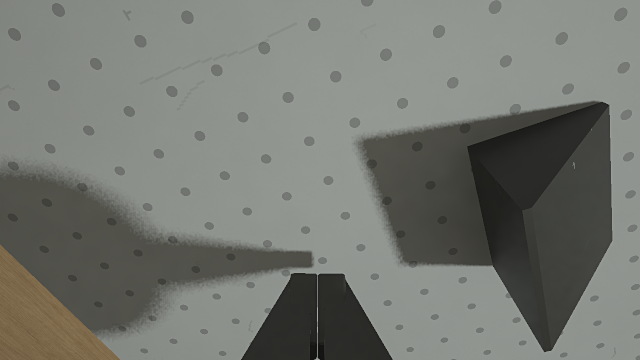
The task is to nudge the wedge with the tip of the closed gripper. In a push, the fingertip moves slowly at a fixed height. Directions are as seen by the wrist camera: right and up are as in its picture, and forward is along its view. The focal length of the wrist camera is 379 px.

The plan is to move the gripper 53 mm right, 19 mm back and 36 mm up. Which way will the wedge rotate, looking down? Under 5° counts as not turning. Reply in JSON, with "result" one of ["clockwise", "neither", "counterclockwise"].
{"result": "clockwise"}
